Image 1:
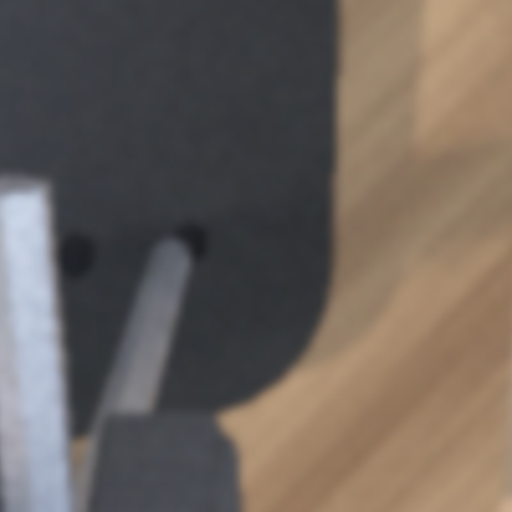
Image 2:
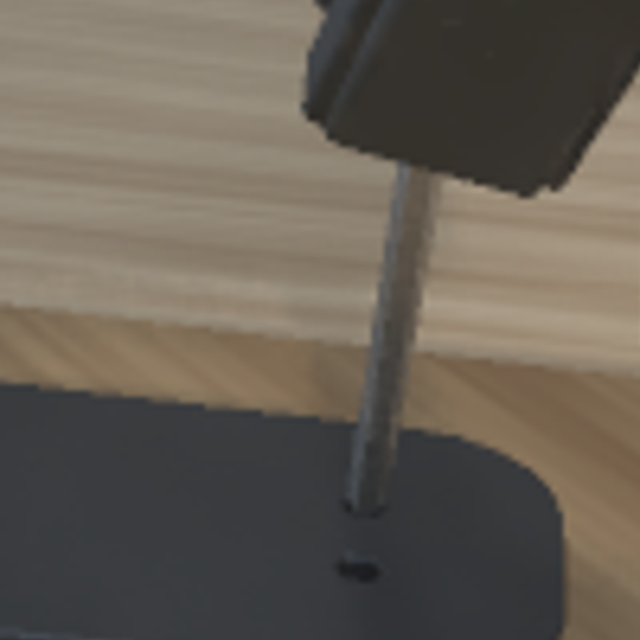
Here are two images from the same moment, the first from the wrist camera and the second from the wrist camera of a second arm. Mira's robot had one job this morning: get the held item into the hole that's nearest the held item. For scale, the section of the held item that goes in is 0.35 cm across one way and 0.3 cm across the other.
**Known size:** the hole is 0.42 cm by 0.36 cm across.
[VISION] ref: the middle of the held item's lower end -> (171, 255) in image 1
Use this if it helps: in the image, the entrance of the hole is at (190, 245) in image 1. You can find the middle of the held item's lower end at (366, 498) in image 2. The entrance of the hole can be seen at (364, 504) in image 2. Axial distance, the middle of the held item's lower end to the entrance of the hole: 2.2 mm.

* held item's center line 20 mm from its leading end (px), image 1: (150, 328)
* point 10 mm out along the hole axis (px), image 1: (236, 274)
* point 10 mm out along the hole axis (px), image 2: (376, 404)
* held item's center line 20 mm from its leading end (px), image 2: (388, 367)
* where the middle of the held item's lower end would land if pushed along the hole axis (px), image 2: (363, 520)
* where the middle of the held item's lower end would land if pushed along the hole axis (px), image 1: (162, 249)
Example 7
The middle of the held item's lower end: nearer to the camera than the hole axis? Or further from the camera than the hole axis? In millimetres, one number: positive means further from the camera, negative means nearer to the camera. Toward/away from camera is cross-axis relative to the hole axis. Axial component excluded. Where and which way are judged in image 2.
-2.8
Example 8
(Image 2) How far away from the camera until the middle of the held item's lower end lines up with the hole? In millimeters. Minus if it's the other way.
2.8
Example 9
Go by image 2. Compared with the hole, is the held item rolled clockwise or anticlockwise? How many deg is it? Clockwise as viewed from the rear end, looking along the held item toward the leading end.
Can't tell exactly from this view: probably between 18 degrees clockwise and 17 degrees anticlockwise. A closer look or another angle would help.
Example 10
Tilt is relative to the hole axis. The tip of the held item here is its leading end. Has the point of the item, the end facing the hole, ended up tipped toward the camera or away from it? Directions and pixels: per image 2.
Away from it
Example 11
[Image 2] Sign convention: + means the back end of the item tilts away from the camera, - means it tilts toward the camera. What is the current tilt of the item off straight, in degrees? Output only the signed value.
-29
